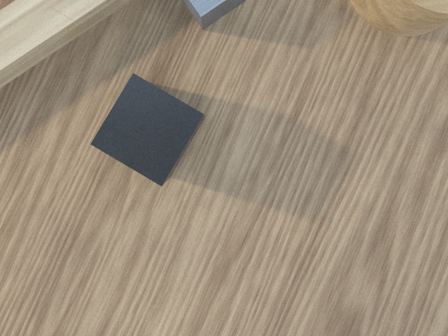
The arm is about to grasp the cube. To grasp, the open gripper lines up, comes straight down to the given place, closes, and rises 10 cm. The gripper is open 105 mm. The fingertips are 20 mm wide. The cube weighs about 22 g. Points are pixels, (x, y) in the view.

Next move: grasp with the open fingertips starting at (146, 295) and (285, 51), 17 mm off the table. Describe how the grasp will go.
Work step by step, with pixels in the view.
Way in: clear.
Between the pads: nothing. They close 5 mm to the side of it.
Answer: The fingers miss it, and close on air.
